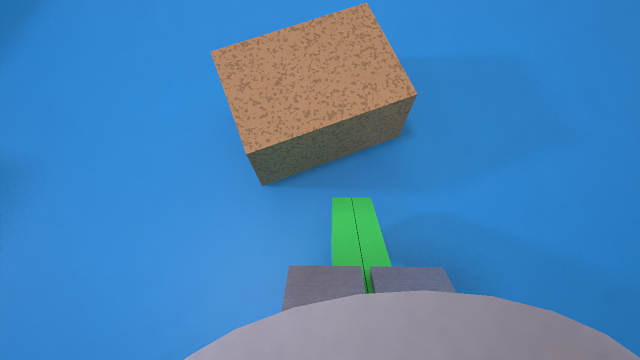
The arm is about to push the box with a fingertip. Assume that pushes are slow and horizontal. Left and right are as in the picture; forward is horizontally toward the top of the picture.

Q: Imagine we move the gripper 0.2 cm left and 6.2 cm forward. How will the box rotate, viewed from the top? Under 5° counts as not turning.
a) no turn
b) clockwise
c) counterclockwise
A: c
